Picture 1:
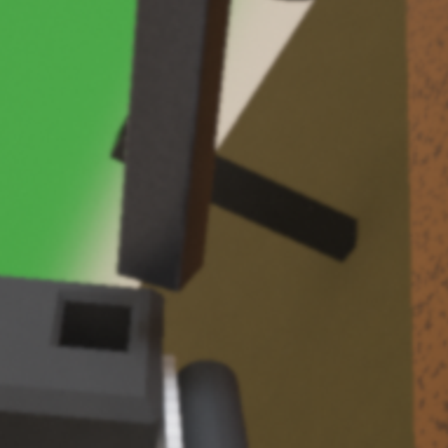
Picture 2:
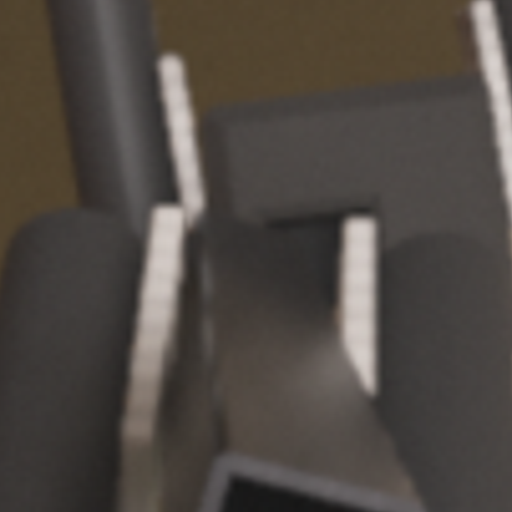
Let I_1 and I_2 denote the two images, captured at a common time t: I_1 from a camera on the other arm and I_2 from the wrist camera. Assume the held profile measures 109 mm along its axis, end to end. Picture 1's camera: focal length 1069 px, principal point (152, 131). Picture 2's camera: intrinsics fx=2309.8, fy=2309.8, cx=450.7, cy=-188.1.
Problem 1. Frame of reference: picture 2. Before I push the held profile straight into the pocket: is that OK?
No. Swing the held profile's tail end 2° left and 10° up in the image, pivoting on its tip. Turn it 23° counterclockwise, as seen from its tail end. Move the held profile 9 mm right and 1 mm up in the image. Then guide it straight in.
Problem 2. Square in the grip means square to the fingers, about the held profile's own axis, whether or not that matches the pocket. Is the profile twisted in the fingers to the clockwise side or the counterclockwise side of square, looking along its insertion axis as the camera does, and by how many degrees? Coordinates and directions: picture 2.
the clockwise side, 12 degrees
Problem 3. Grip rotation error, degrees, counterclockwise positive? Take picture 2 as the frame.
-12°
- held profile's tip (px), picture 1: (160, 268)
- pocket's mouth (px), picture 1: (96, 320)
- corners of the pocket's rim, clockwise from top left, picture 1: (65, 294), (132, 300), (129, 347), (57, 341)
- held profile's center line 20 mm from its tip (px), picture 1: (172, 140)
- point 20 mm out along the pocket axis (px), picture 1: (104, 211)
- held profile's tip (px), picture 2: (233, 274)
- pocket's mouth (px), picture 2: (322, 266)
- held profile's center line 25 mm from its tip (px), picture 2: (241, 314)
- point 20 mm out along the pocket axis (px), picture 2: (329, 256)
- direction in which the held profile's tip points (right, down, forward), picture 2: [-0.12, 0.07, 0.99]
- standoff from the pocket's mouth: 11 mm
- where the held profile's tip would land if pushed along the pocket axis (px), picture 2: (234, 279)
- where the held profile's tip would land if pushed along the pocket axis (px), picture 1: (153, 325)
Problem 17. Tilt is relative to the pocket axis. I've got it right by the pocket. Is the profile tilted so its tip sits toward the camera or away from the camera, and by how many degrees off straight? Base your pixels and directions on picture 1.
Tip toward the camera, 10°
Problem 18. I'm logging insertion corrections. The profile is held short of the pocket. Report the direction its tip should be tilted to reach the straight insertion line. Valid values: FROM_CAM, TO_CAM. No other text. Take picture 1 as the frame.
FROM_CAM
